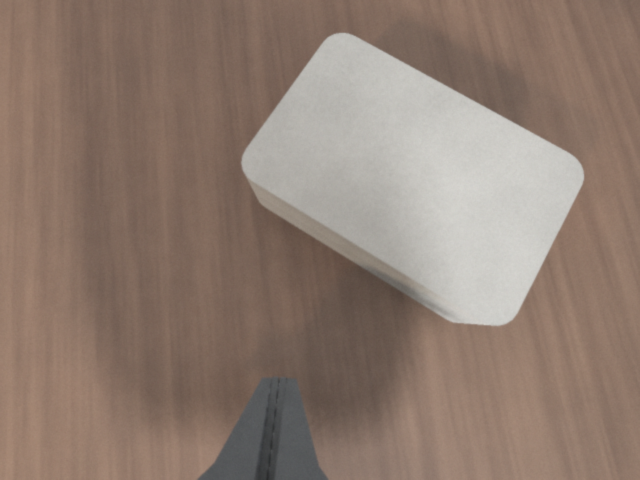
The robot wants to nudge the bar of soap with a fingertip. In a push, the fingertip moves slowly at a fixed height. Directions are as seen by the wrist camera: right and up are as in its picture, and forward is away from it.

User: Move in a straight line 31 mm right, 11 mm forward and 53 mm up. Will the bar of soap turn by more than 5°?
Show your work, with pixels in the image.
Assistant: The push goes from (280, 388) to (378, 214).
In the image, it goes mostly up.
The center of mass is at (402, 182). Projected to the push's height, it's at (399, 186).
The push's line passes through the center of mass.
Pushing up, through the center of mass, slides it with almost no turn.
Answer: No.
